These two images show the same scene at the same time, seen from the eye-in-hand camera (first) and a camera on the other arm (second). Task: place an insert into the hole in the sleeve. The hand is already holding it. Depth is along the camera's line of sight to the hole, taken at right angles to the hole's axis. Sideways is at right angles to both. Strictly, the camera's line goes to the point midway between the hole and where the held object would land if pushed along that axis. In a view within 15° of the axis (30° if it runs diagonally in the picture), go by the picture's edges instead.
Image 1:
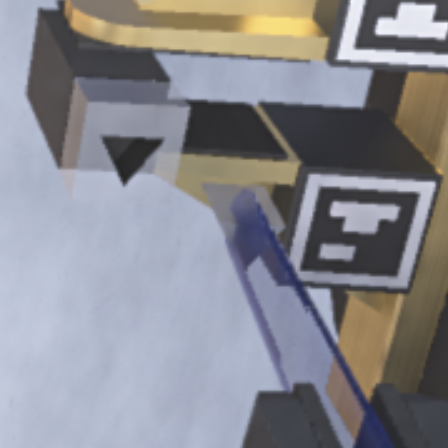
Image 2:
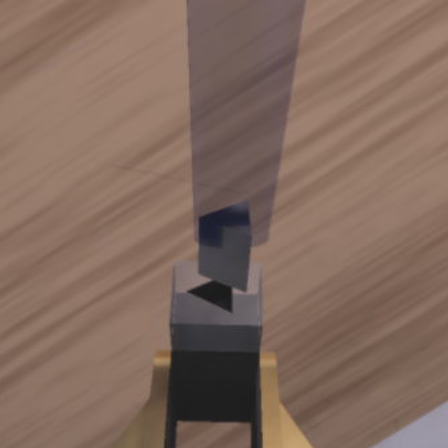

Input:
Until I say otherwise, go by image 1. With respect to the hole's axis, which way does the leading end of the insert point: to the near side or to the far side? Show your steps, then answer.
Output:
If it were straight, the insert would be seen about 36° from end-on
It's seen about 32° from end-on
Its tail end leans 36 - 32 = 4° to the near side, so its leading end points to the far side
Answer: Far side
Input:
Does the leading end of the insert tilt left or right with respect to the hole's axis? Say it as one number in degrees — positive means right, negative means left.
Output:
4
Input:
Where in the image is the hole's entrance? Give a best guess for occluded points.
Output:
(129, 153)
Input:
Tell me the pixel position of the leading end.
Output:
(229, 199)
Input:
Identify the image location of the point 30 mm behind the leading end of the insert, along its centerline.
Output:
(315, 382)
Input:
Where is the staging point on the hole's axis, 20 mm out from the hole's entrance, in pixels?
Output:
(185, 255)
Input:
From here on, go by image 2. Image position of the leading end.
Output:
(229, 274)
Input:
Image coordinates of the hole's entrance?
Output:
(216, 291)
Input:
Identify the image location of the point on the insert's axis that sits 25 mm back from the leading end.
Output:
(243, 52)
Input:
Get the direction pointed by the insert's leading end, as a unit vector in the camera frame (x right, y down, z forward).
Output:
[-0.03, 0.64, 0.76]
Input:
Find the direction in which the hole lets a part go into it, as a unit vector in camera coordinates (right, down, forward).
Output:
[-0.01, 0.56, 0.83]
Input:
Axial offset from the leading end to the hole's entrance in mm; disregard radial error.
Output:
11.2 mm
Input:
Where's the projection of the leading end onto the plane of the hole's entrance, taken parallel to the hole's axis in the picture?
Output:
(226, 333)
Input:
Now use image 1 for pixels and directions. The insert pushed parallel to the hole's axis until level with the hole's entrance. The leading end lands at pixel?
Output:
(195, 146)
